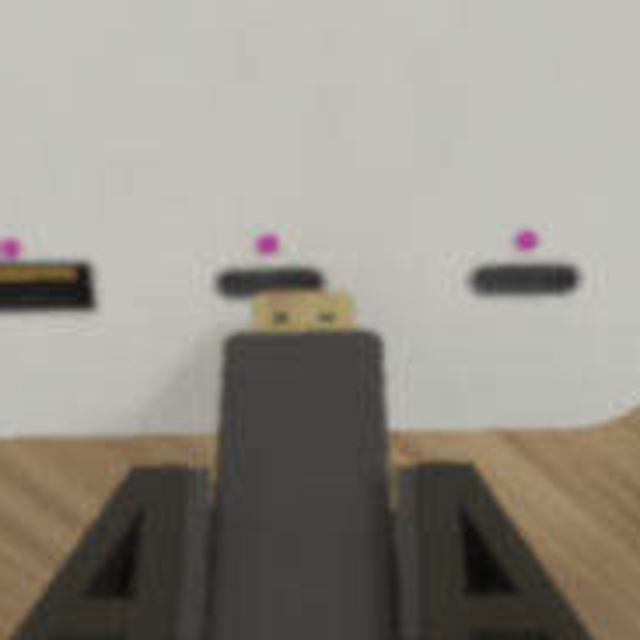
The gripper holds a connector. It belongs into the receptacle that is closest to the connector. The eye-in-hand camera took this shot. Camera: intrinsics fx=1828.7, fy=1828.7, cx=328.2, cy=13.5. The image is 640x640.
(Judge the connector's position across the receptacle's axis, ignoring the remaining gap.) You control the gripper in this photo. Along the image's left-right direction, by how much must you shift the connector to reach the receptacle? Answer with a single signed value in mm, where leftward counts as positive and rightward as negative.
+3 mm

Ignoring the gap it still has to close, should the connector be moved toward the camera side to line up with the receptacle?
No
